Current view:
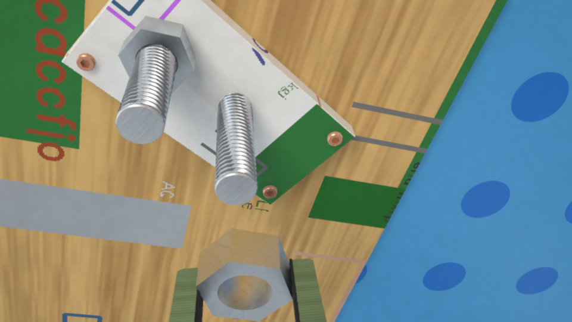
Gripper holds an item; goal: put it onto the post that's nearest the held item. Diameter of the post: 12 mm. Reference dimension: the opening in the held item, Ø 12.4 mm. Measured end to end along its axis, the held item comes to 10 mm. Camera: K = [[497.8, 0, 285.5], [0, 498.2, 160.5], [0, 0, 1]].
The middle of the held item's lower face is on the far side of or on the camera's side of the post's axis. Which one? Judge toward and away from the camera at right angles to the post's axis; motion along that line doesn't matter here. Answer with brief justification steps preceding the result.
Leading end at (245, 258), post at (235, 190)
Gap along the axis ≈ 22.5 mm
Pushed straight on, it lands at (244, 196)
Its miss has a component of 6.6 px away from the camera
Scale that way ≈ 2.76 px/mm
Offset = 6.6 / 2.76 = 2.4 mm
=> far side
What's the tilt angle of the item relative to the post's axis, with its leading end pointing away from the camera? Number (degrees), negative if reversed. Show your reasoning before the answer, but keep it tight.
If it were straight, the item would be seen about 48° from end-on
It's seen about 48° from end-on
Its rear end leans 48 - 48 = 0°
=> 0
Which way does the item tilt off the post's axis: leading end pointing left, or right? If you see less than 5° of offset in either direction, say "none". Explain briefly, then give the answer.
Leading end at (245, 258)
10 mm back along its center line: (245, 292)
If it were straight, that would be at (246, 292)
The difference has a component of 1.7 px left
At about 4.46 px/mm, that's 1.7 / 4.46 = 0.4 mm
Its rear end leans asin(0.4 / 10) = 2° that way, so its leading end points right
=> none
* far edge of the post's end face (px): (236, 206)
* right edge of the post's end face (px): (256, 189)
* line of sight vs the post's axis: 41°
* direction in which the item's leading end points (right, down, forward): [-0.05, -0.61, 0.79]
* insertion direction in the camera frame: [-0.09, -0.60, 0.79]
